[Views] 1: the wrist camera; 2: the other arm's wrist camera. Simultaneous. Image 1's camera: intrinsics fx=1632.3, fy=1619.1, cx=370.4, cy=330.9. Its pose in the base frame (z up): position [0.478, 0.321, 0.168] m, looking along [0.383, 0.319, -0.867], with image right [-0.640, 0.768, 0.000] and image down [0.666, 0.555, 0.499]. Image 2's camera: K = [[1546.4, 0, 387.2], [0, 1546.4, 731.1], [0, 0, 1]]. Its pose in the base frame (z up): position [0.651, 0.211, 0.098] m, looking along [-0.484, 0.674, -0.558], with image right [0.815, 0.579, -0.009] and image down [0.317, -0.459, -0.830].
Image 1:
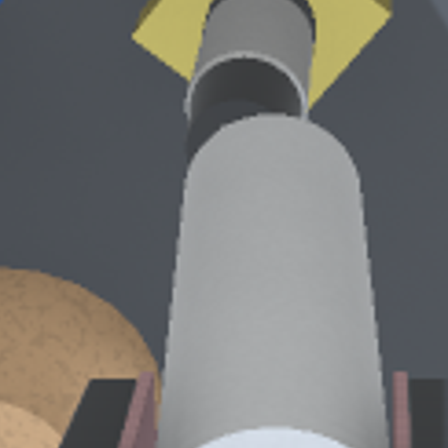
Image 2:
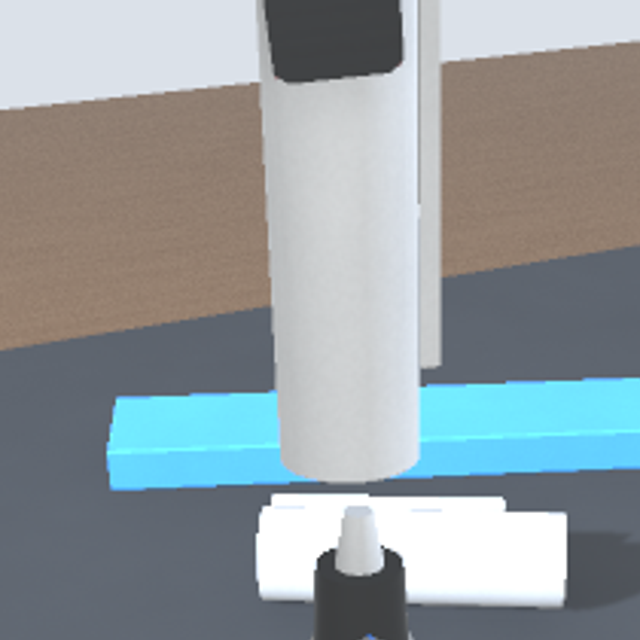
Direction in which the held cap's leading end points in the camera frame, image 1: [-0.05, -0.50, 0.87]
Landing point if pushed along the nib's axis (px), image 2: (351, 496)
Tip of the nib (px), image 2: (358, 510)
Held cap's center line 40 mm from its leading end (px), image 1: (273, 400)
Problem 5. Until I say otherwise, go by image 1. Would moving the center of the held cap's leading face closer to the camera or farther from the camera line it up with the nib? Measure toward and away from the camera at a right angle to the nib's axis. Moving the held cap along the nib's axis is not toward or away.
Farther
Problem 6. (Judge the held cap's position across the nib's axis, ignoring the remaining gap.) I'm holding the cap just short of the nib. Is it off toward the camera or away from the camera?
It's off toward the camera.
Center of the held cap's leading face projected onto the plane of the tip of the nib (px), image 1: (275, 173)
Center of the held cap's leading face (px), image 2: (350, 458)
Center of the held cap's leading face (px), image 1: (272, 194)
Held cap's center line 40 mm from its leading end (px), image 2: (340, 130)
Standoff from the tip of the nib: 5.4 mm
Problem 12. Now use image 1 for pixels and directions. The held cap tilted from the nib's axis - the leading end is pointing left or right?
Left
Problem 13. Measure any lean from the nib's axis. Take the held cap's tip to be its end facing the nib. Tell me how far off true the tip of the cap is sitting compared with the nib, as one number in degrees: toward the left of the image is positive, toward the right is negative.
3°
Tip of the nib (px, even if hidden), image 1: (234, 179)
